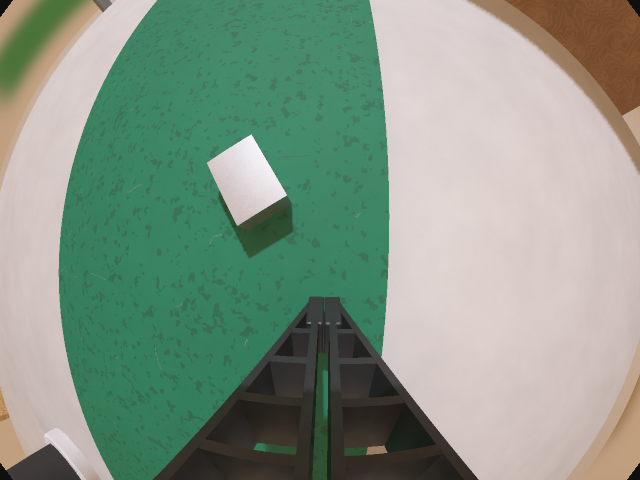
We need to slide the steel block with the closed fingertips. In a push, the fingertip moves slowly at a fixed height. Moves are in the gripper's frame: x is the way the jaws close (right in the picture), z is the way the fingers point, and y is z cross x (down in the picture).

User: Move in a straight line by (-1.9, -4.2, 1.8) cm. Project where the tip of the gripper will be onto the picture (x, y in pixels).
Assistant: (279, 199)

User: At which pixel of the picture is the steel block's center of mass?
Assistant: (249, 182)

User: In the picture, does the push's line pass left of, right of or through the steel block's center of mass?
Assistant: Right of it

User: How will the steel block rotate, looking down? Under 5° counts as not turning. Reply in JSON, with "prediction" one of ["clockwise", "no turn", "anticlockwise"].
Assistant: {"prediction": "anticlockwise"}

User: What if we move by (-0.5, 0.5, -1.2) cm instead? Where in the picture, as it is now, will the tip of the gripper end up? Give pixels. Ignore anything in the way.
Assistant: (310, 339)

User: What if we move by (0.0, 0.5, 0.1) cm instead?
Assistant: (323, 320)

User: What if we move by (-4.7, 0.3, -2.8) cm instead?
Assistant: (190, 352)

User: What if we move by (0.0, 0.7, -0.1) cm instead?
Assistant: (323, 326)
